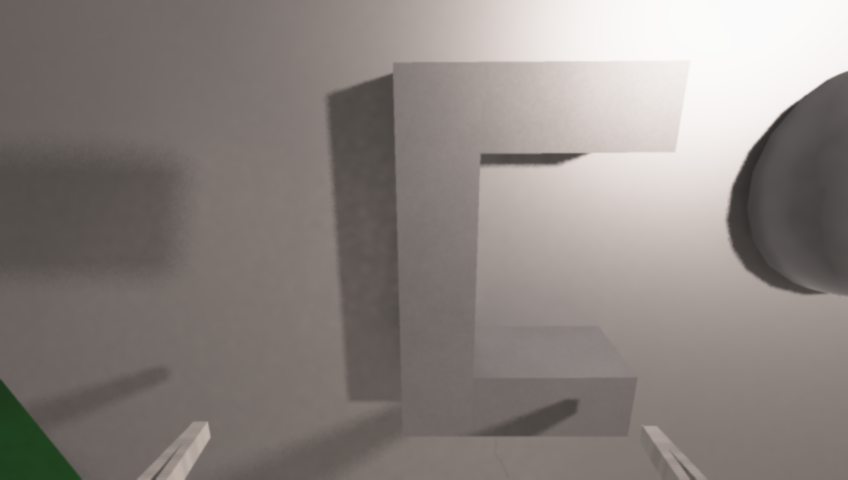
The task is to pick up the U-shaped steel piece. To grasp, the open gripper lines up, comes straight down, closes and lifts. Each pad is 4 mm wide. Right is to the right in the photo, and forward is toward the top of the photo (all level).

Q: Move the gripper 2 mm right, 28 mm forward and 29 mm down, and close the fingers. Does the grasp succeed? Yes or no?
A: Yes

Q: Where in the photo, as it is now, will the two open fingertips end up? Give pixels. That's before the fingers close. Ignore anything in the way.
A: [253, 260] and [611, 262]
